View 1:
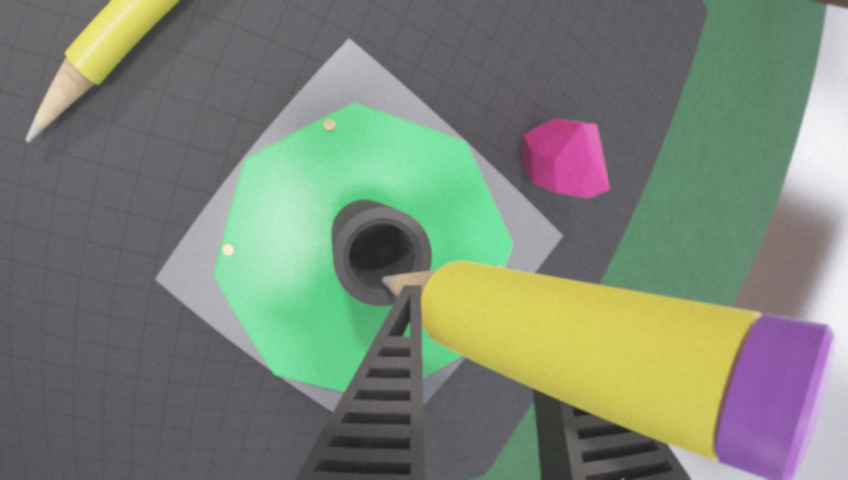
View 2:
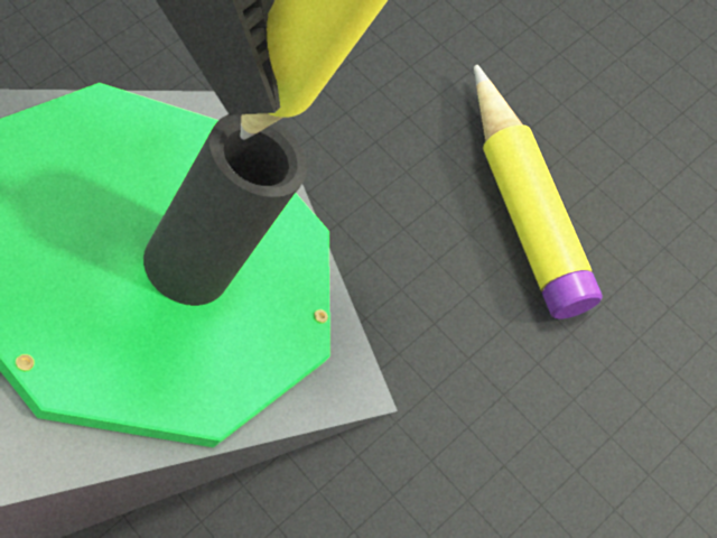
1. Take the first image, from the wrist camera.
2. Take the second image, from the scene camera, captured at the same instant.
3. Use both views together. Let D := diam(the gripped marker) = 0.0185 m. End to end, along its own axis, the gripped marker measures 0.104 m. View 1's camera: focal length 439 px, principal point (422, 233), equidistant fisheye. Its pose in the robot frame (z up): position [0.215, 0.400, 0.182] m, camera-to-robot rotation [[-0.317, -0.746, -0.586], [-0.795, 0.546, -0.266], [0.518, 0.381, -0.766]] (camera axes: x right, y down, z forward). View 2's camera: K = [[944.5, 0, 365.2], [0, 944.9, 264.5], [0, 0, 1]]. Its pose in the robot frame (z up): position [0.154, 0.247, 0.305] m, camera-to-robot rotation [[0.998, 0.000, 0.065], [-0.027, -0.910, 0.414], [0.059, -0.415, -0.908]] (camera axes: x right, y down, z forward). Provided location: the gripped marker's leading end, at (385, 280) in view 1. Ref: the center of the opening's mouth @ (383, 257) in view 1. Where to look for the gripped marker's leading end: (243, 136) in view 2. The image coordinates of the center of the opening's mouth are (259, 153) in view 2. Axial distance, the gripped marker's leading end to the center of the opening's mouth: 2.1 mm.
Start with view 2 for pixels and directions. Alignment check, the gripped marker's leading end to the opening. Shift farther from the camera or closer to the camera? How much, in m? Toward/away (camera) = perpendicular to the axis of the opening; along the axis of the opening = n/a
0.000 m

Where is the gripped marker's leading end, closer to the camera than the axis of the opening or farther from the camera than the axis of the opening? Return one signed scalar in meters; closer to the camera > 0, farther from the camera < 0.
0.000

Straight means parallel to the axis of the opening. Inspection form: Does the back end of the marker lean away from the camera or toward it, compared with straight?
The back end leans 18.7° toward the camera.

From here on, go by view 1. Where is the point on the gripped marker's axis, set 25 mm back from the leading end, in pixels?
(434, 296)

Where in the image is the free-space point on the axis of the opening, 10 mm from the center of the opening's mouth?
(388, 264)

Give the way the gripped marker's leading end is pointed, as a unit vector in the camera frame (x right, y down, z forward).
[-0.51, -0.06, 0.86]

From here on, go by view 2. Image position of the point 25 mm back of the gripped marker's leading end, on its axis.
(268, 96)

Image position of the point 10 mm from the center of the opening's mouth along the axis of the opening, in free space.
(273, 130)

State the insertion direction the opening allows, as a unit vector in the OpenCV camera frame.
[-0.46, 0.51, 0.73]

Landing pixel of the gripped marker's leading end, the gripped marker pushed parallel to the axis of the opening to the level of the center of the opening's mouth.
(240, 141)

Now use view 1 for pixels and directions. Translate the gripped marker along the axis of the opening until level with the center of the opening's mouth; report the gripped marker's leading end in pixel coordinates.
(384, 278)
